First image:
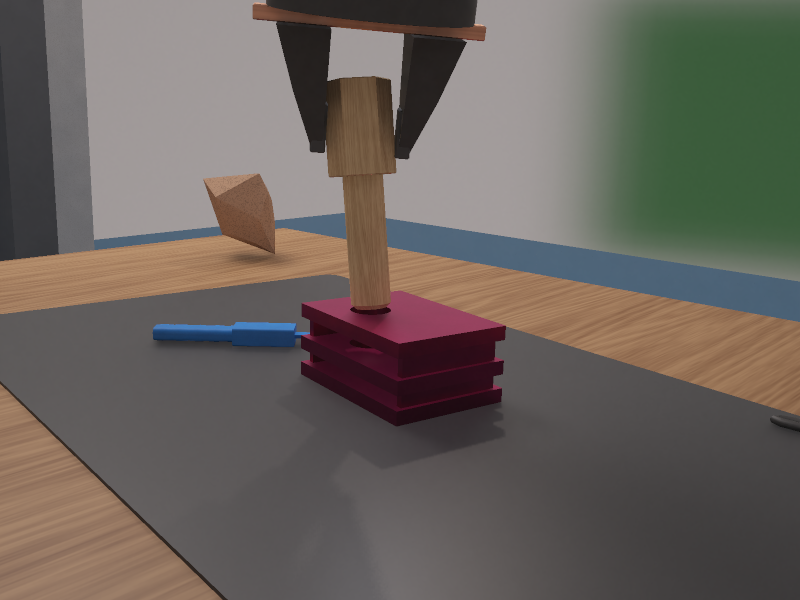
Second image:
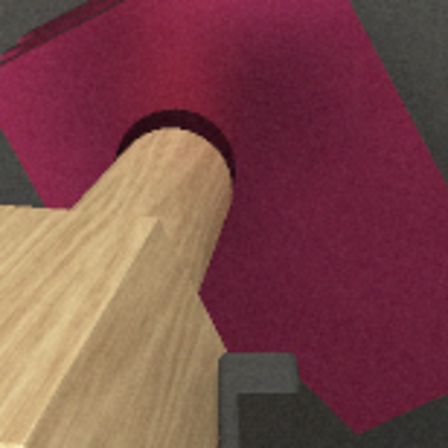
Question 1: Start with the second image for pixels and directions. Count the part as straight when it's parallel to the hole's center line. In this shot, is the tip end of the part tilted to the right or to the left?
It's tilted to the right.
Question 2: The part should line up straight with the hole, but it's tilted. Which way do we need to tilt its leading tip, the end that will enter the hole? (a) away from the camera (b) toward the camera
b
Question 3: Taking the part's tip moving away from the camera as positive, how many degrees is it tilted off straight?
5°
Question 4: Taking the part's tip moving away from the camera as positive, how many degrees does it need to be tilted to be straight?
-5°
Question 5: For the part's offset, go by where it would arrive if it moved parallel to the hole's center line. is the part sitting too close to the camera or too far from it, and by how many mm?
too far from the camera, 1.9 mm
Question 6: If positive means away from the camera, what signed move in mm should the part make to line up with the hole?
-1.9 mm
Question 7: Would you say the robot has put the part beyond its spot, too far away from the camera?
Yes
